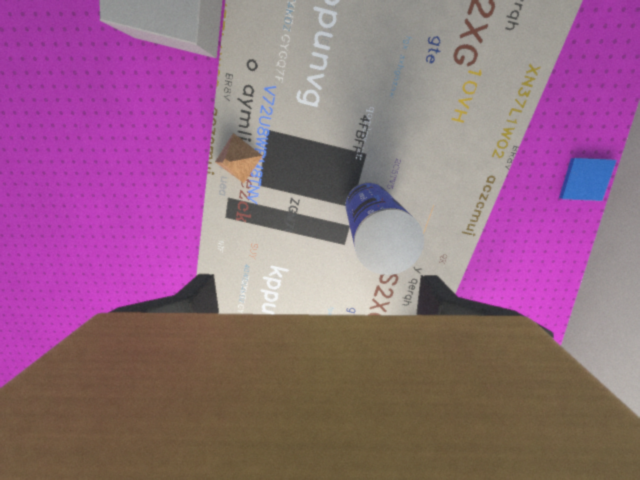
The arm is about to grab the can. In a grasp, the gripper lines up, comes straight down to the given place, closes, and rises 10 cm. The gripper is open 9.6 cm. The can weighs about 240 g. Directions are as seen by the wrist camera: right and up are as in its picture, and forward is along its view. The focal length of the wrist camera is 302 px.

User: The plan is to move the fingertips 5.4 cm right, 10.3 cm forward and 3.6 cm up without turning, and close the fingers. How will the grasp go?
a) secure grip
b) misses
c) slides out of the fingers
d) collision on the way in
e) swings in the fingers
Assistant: a

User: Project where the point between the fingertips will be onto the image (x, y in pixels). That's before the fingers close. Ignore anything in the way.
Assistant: (384, 226)

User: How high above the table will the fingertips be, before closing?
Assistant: 11.5 cm

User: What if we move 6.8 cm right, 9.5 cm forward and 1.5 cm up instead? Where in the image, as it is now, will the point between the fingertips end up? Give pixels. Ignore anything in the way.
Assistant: (404, 253)

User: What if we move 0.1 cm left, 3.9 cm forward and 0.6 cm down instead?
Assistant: (316, 291)
